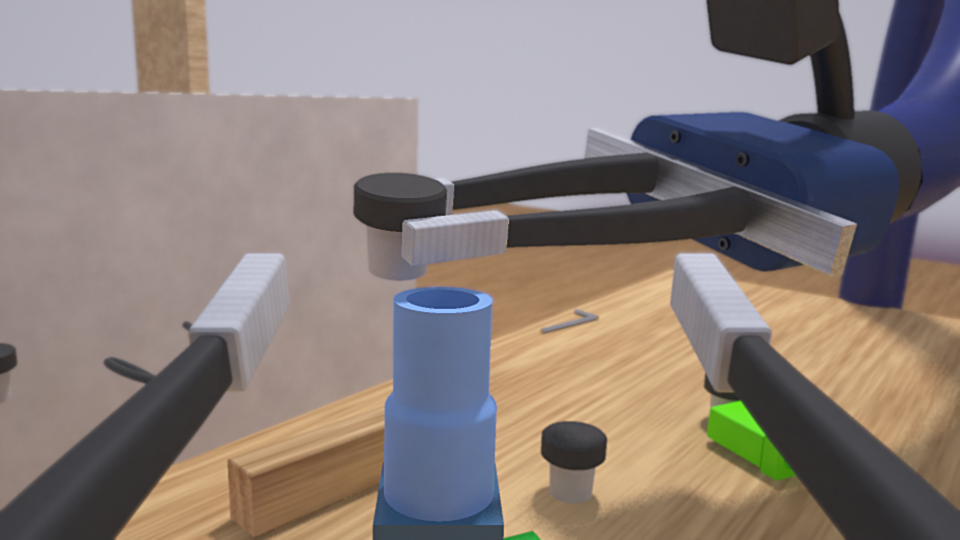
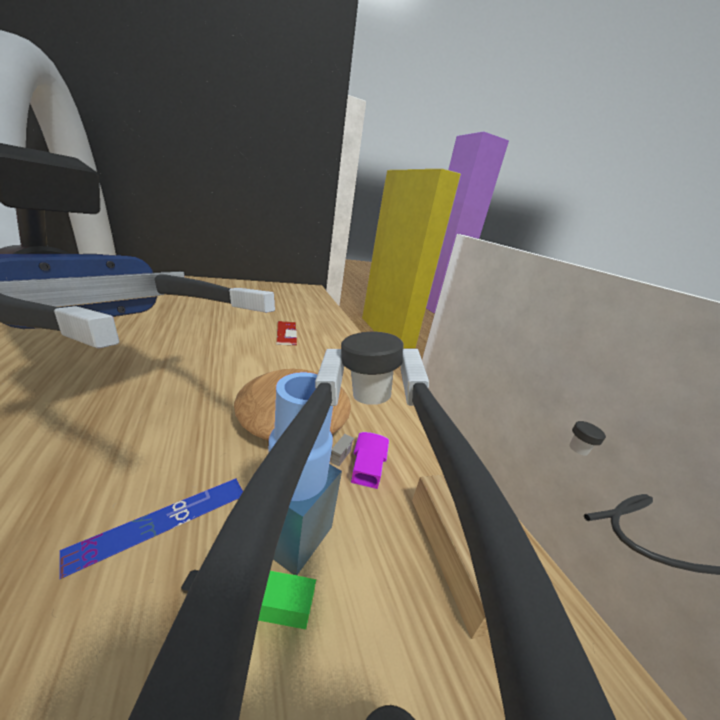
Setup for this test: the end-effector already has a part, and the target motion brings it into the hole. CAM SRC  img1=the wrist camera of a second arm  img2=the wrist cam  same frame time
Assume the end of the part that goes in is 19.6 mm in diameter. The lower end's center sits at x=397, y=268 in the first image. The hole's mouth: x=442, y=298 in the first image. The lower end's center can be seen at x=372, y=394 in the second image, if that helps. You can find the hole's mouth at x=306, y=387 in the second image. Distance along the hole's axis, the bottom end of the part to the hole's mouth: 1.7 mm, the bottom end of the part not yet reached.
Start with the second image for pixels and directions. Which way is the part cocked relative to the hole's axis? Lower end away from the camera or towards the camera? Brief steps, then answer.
Lower end at x=372, y=394
20 mm back along its center line: x=372, y=355
If it were straight, that would be at x=379, y=357
The difference has a component of 0.9 px away from the camera
At about 1.0 px/mm, that's 0.9 / 1.0 = 0.9 mm
Its rear end leans asin(0.9 / 20) = 3° that way, so its lower end points towards the camera
Answer: Towards
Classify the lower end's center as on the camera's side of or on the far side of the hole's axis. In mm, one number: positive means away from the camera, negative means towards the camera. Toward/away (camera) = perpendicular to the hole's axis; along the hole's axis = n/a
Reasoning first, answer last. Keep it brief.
The second image: lower end at x=372, y=394, hole at x=306, y=387
The first image: lower end at x=397, y=268, hole at x=442, y=298
Let g be the gap along the axis, d the offset away from the second image's camera, and s the offset to the right in the second image
s ≈ 30.9 mm
In the second image it looks -1.0 mm out along the axis: 0.84 g + 0.54 d - 0.07 s = -1.0
In the first image it looks -14.1 mm across the axis (right is positive): -0.88 d - 0.48 s = -14.1
Solving: g = 1.9 mm, d = -0.8 mm
Answer: -0.8
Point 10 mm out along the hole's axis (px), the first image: x=443, y=263
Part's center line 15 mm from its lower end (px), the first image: x=399, y=222
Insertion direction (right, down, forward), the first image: [-0.03, 0.97, 0.23]
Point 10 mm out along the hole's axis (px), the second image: x=308, y=368
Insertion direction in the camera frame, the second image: [-0.17, 0.88, 0.44]
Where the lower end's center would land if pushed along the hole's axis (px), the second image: x=371, y=397
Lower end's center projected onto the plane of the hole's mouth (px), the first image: x=397, y=274
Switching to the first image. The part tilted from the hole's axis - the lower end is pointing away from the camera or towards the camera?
Away
